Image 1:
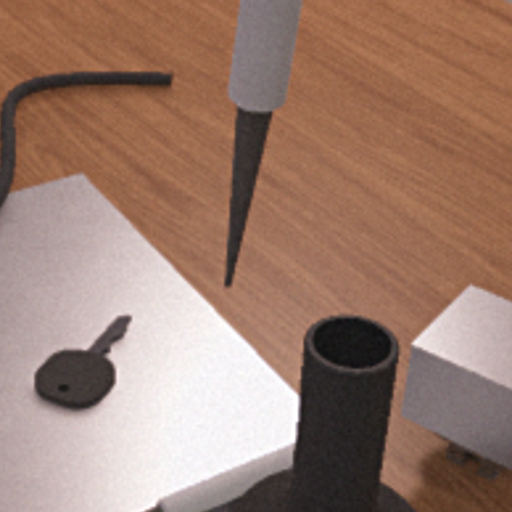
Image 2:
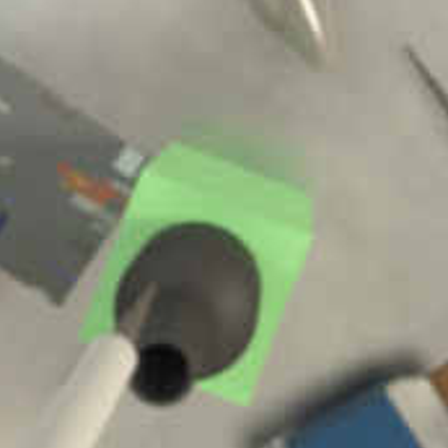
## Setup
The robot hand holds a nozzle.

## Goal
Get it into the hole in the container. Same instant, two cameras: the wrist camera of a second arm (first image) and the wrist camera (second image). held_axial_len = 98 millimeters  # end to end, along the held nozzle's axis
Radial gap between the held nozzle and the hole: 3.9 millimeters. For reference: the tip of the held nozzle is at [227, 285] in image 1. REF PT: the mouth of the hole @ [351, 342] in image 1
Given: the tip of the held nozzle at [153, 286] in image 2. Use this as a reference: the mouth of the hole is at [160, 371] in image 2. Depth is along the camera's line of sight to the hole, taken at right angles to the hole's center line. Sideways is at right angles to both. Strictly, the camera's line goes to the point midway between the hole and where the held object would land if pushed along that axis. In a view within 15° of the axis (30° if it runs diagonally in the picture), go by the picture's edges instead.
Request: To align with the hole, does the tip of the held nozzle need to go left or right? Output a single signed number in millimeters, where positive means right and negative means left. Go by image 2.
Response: 9.3
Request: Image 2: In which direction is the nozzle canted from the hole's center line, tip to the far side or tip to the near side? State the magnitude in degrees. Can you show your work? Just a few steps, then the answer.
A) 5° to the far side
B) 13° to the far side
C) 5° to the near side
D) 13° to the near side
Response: If it were straight, the nozzle would be seen about 17° from end-on
It's seen about 22° from end-on
Its tail end leans 22 - 17 = 5° to the far side, so its tip points to the near side
=> C
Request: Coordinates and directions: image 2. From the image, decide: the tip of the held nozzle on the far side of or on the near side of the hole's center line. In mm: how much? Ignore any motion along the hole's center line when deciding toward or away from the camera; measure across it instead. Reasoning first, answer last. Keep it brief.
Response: Image 2: tip at [153, 286], hole at [160, 371]
Image 1: tip at [227, 285], hole at [351, 342]
Let g be the gap along the axis, d the offset away from image 2's camera, and s the offset to the right in image 2
s ≈ -9.3 mm
In image 2 it looks -15.1 mm out along the axis: 0.35 g + 0.94 d + 0.05 s = -15.1
In image 1 it looks 6.6 mm out along the axis: 0.78 g - 0.22 d + 0.58 s = 6.6
Solving: g = 9.9 mm, d = -19.3 mm
=> near side, 19.3 mm
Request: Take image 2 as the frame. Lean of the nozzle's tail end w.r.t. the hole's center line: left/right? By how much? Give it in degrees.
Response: left, 1°
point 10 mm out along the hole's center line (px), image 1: [357, 295]
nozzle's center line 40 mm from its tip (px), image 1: [259, 77]
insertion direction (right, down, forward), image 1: [-0.01, 0.83, 0.56]
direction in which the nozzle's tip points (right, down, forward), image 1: [-0.09, 0.79, 0.61]
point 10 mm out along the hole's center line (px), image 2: [154, 388]
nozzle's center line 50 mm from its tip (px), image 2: [91, 390]
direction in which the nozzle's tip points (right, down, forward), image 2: [0.07, -0.10, 0.99]
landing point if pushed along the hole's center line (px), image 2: [160, 275]
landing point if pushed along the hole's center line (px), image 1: [225, 333]
